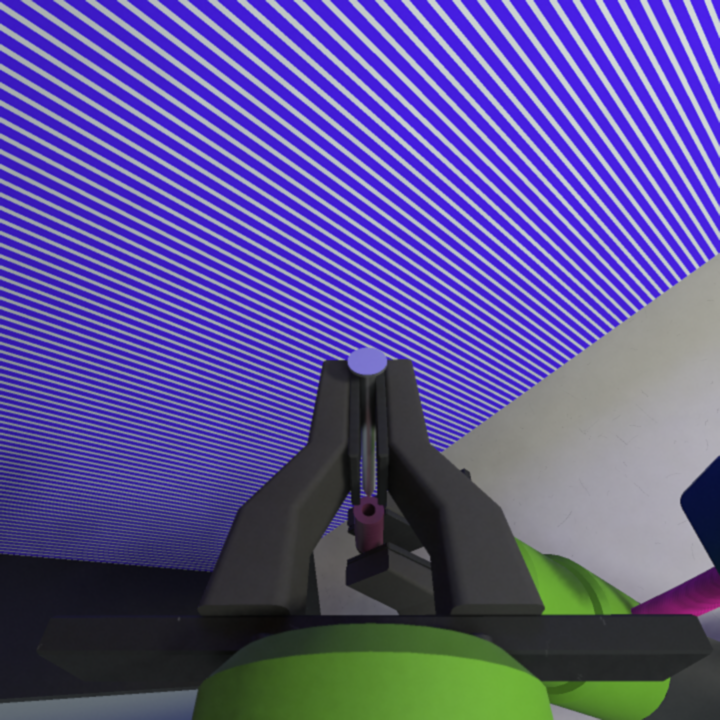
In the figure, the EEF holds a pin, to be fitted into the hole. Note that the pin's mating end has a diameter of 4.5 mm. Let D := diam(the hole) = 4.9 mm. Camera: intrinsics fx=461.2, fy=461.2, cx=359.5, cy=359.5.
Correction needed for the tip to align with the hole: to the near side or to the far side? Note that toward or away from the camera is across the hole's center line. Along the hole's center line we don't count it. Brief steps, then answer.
Tip at x=368, y=497, hole at x=368, y=509
Gap along the axis ≈ 1.7 mm
Pushed straight in, it lands at x=368, y=499
Its miss has a component of 10.2 px to the far side
Scale that way ≈ 2.61 px/mm
Offset = 10.2 / 2.61 = 3.9 mm
Answer: Near side

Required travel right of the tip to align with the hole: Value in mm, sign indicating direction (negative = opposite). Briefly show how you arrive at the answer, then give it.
Tip at x=368, y=497, hole at x=368, y=509
Gap along the axis ≈ 1.7 mm
Pushed straight in, it lands at x=368, y=499
Its miss has a component of 0.4 px right
Scale that way ≈ 2.86 px/mm
Offset = 0.4 / 2.86 = 0.1 mm
Answer: -0.1

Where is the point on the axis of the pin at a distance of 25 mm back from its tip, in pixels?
x=368, y=455

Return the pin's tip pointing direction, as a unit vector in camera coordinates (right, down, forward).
[0.02, 0.73, 0.69]

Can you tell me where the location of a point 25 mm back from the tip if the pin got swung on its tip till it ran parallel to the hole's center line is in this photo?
x=368, y=455

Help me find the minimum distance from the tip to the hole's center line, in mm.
3.9
